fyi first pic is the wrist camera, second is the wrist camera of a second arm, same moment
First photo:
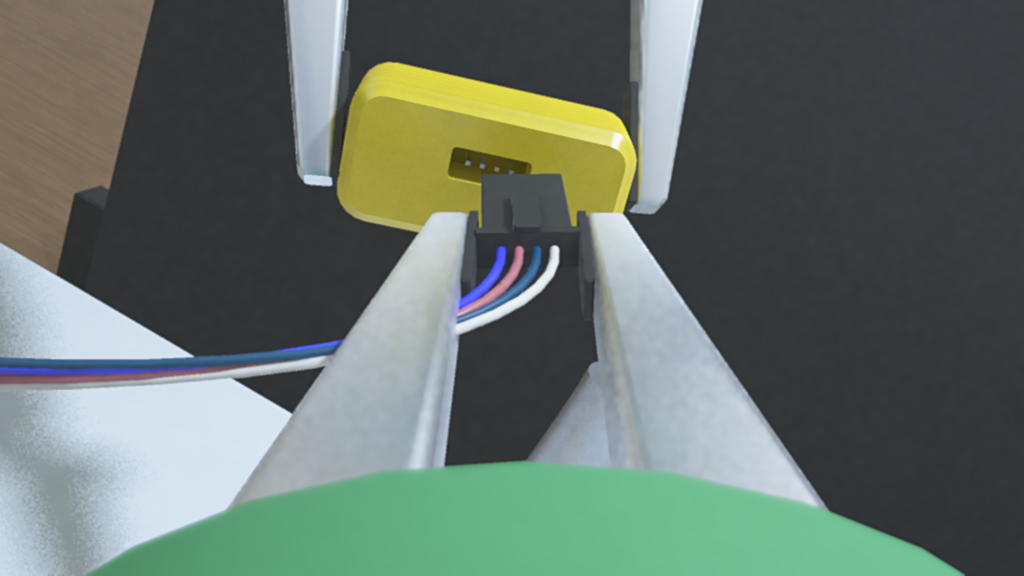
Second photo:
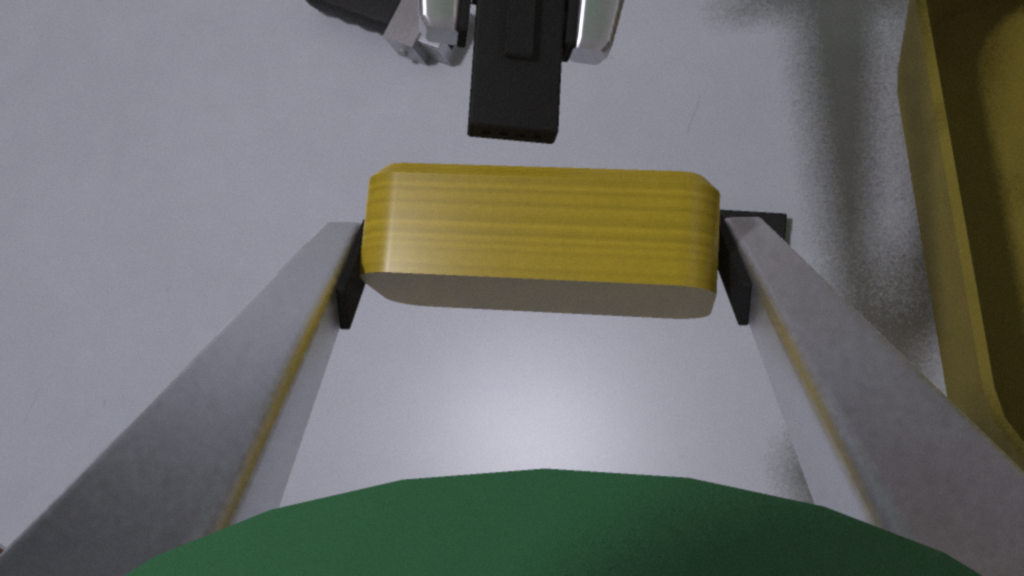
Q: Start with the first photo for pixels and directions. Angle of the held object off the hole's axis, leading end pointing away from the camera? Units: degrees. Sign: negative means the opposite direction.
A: -2.8
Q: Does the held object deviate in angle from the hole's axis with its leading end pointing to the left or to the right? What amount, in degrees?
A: Left, 0.8 degrees
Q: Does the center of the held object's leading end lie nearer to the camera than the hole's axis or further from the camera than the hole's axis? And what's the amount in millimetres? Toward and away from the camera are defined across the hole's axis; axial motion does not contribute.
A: Further, 0.7 mm
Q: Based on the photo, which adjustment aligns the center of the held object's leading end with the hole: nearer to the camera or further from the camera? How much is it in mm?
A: Nearer, 0.7 mm
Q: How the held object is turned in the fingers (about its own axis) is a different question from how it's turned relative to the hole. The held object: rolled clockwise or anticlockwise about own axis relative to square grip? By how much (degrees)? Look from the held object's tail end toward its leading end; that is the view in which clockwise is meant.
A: 0.0 degrees
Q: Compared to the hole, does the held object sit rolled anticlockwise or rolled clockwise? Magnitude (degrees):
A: Anticlockwise, 13.3 degrees
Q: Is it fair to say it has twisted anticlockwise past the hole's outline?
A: Yes
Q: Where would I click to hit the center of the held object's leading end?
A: [521, 187]
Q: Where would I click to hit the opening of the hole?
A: [489, 170]
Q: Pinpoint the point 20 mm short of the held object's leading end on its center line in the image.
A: [526, 239]
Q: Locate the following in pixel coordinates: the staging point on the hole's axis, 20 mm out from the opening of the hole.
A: [488, 211]
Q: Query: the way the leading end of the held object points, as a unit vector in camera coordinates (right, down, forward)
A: [-0.04, -0.46, 0.89]
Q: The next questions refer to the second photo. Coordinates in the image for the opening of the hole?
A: [544, 185]
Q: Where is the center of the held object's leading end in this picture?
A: [512, 134]
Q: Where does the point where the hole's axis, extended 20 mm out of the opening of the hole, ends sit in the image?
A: [553, 56]
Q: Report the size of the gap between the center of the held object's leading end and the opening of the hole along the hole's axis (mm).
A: 7.4 mm
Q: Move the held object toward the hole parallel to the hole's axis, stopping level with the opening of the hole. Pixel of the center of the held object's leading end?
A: [508, 183]
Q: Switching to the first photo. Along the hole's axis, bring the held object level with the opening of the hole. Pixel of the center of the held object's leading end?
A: [520, 173]
